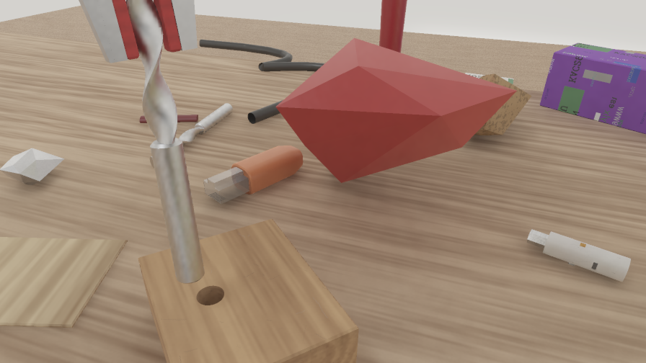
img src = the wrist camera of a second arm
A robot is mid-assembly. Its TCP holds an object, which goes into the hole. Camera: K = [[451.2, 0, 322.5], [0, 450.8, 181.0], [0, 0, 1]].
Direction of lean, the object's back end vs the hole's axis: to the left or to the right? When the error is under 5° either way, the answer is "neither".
neither
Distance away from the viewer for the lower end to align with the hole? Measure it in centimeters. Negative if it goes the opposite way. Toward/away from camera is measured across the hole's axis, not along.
0.2
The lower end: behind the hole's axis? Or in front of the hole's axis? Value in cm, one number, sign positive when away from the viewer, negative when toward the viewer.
-0.2
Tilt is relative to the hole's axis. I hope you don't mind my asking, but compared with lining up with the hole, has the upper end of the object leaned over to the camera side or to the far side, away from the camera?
Far side
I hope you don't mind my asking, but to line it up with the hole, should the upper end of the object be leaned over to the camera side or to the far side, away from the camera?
Camera side
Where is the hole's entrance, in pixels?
(210, 295)
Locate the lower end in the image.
(191, 277)
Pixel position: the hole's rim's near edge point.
(212, 304)
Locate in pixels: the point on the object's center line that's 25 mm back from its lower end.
(173, 181)
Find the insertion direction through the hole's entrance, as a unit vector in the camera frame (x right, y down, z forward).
[-0.01, 0.86, 0.50]
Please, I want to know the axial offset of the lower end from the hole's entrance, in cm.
0.9 cm
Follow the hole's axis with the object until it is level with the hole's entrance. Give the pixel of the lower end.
(195, 303)
